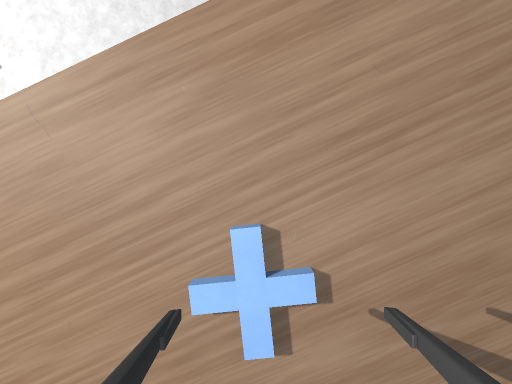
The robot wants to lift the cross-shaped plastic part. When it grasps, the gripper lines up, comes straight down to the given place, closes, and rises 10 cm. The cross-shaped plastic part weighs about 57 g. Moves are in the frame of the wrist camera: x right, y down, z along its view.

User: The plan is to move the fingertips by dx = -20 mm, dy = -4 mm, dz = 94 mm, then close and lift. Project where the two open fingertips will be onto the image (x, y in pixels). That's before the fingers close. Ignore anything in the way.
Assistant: (193, 251) and (298, 250)

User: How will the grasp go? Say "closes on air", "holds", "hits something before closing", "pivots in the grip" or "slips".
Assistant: holds

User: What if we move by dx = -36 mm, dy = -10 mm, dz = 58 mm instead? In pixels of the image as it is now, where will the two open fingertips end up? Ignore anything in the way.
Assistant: (155, 256) and (285, 254)

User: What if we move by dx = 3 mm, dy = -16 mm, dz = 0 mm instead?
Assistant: (189, 277) and (390, 275)
